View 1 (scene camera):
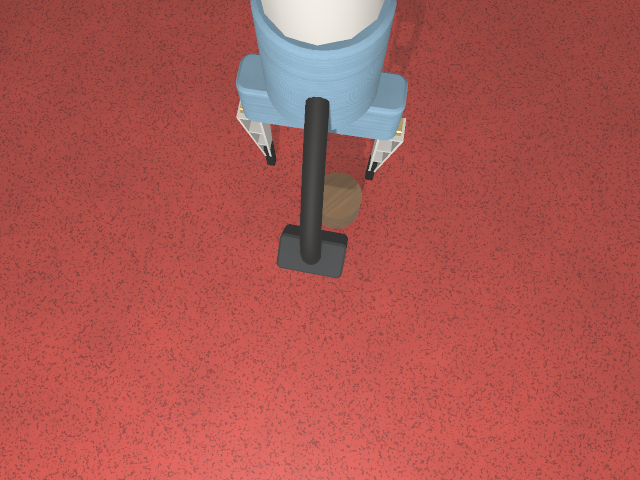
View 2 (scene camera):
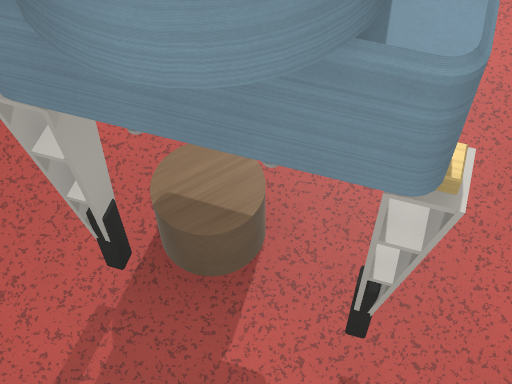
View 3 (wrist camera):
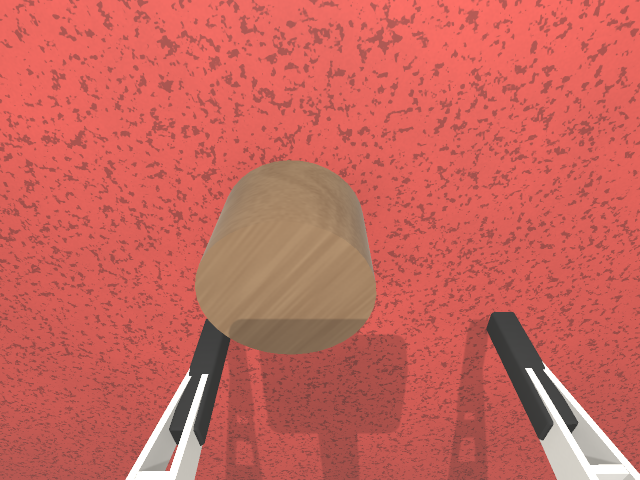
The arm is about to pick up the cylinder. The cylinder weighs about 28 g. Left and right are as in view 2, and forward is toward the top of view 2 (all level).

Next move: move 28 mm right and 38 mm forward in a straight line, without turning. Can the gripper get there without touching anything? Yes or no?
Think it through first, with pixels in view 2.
Path of the gripper's tip: (234, 291) to (305, 203)
Height above the table: 14 mm to 14 mm
After 16 mm, a finger hits the cylinder at (151, 195).
Answer: No
